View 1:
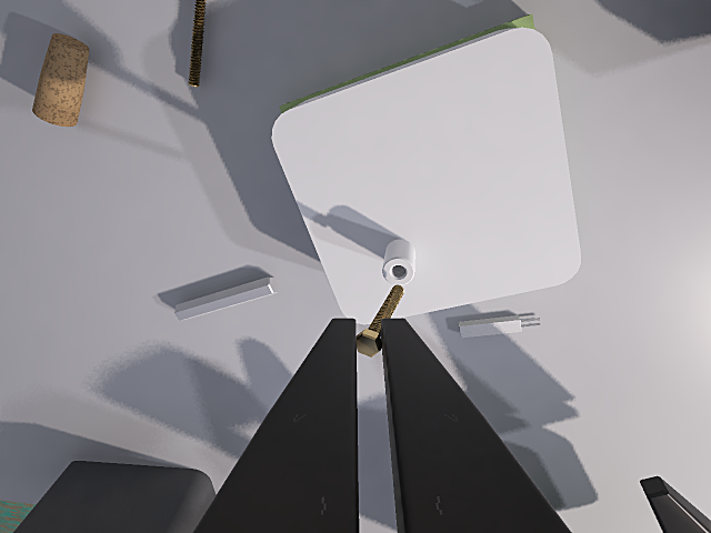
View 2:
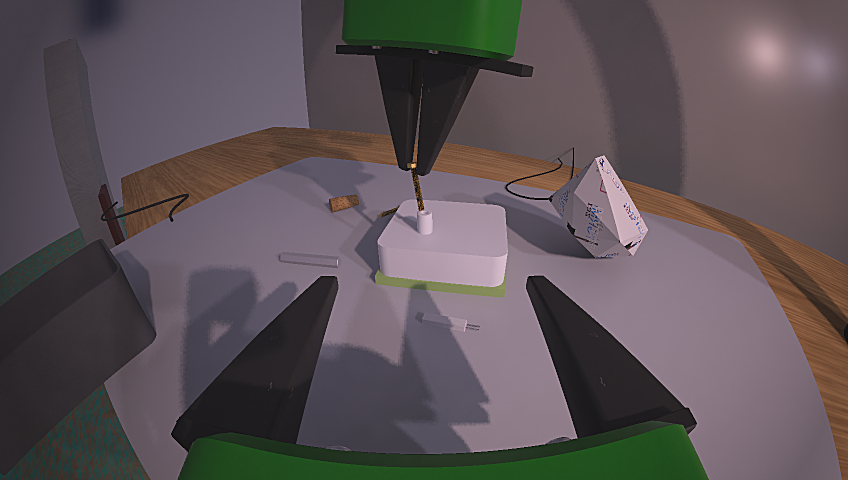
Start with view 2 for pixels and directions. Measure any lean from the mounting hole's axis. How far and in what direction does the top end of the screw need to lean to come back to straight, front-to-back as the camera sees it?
8° toward the camera

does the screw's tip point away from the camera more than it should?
no

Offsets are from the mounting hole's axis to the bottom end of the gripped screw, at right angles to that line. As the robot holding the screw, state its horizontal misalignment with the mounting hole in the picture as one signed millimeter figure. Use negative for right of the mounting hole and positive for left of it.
+2 mm

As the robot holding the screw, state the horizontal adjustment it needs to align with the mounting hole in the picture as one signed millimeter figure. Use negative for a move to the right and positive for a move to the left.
-2 mm

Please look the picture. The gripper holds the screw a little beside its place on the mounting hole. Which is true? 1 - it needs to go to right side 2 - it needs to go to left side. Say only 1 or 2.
1

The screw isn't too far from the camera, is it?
No, it isn't.

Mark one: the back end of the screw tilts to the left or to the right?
left
